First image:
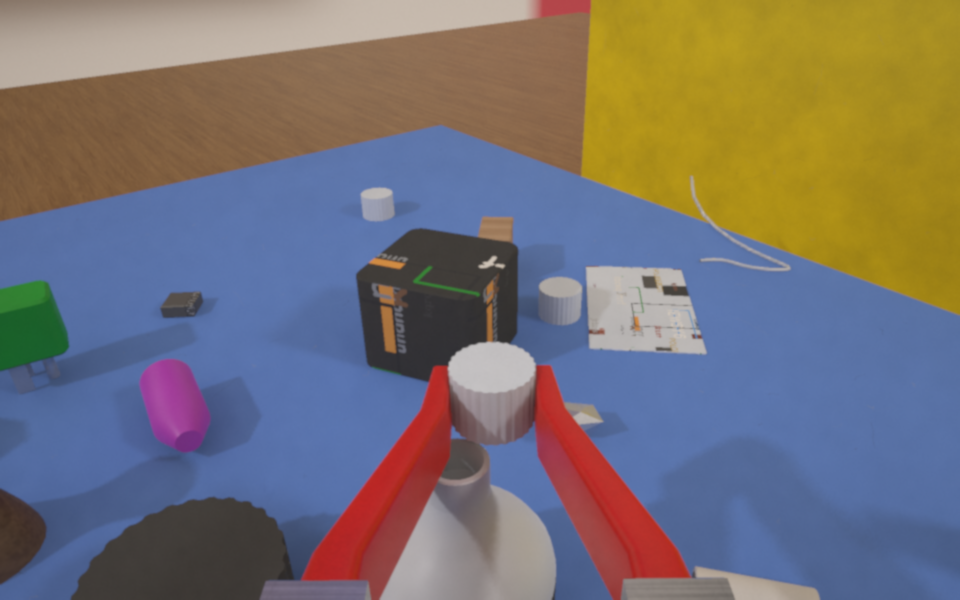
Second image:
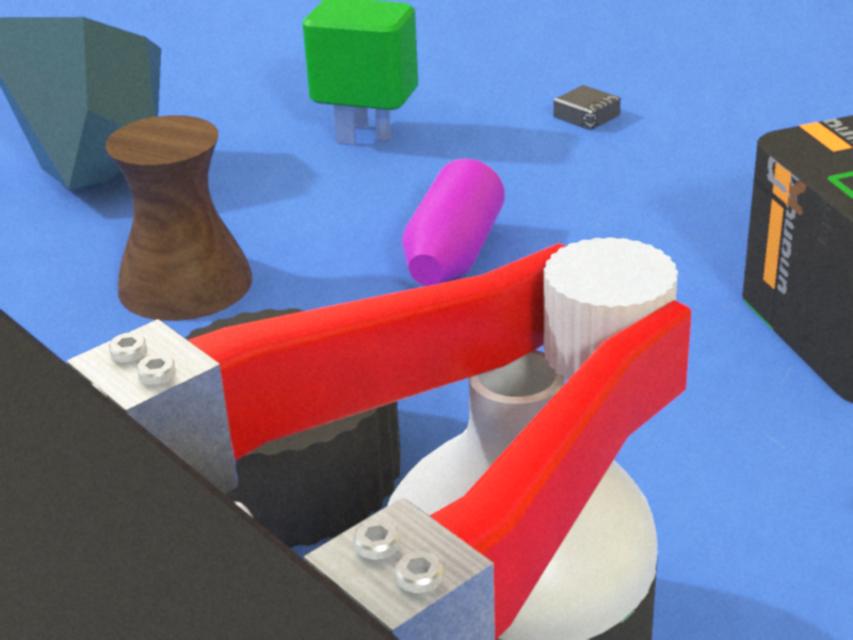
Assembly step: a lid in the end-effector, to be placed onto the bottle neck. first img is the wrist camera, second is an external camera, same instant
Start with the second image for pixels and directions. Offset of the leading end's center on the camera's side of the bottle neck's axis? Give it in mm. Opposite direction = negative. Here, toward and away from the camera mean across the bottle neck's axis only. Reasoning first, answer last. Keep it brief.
The second image: leading end at [607, 351], bottle neck at [516, 373]
The first image: leading end at [492, 417], bottle neck at [456, 460]
Let g be the gap along the axis, d the offset away from the second image's camera, and s the offset to the right in the second image
s ≈ 15.4 mm
In the second image it looks 3.6 mm out along the axis: 0.81 g + 0.58 d - 0.02 s = 3.6
In the first image it looks 9.9 mm across the axis (right is positive): -0.63 d + 0.77 s = 9.9
Solving: g = 2.6 mm, d = 3.1 mm
Final answer: -3.1

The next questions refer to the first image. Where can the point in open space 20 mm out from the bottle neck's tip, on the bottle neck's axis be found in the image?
[453, 395]

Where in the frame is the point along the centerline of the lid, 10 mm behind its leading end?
[492, 386]

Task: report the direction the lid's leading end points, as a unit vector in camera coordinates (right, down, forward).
[0.02, 0.87, 0.50]

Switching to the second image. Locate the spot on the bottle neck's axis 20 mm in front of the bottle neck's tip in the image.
[516, 273]

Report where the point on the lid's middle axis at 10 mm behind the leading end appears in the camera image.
[609, 302]

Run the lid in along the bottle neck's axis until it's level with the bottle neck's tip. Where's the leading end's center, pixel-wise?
[607, 364]

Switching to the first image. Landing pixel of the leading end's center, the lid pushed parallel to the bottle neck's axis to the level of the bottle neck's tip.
[492, 424]

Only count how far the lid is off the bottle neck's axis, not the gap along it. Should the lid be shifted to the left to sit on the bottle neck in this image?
Yes

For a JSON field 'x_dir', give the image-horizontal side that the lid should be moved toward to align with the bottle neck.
left
